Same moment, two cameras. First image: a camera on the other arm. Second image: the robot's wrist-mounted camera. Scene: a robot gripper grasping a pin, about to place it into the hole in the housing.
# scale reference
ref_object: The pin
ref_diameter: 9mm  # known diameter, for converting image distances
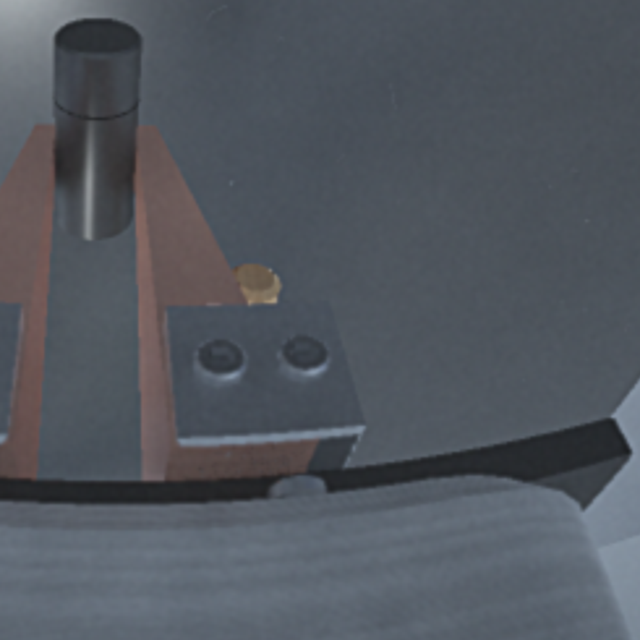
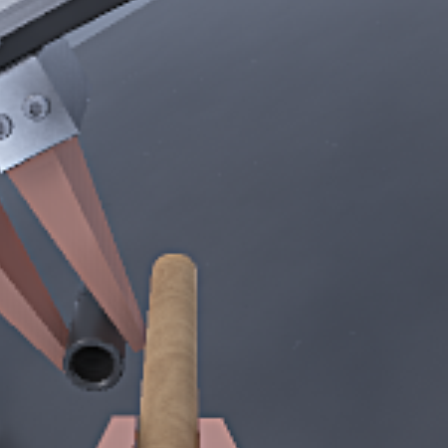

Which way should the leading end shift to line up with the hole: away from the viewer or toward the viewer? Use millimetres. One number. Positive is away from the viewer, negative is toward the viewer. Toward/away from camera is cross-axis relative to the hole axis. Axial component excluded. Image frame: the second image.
25.6

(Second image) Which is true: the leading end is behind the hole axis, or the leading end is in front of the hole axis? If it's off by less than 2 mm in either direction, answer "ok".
In front

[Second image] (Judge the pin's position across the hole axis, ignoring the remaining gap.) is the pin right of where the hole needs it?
yes

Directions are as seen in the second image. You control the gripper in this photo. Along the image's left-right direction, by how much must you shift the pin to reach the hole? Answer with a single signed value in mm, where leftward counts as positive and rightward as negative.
+15.3 mm

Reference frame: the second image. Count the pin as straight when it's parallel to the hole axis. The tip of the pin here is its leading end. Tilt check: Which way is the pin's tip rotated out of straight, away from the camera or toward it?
The tip is rotated 3° toward the camera.

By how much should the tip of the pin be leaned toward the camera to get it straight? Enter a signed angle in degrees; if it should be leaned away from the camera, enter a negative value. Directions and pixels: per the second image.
-3°
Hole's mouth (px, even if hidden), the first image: x=94, y=216
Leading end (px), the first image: x=255, y=277
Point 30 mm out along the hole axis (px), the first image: x=91, y=329
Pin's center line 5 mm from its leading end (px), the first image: x=249, y=297
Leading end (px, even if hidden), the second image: x=174, y=270
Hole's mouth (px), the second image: x=93, y=366
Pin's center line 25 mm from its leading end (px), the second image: x=172, y=336
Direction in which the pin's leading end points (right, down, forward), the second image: [0.04, -0.46, 0.88]
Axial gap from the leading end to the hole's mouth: 2.1 mm
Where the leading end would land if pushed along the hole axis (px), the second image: x=174, y=265
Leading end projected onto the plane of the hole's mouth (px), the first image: x=257, y=268

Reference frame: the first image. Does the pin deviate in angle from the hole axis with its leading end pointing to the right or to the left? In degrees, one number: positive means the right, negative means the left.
3

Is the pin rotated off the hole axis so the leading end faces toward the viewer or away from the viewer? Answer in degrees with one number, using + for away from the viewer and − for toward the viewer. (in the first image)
-2
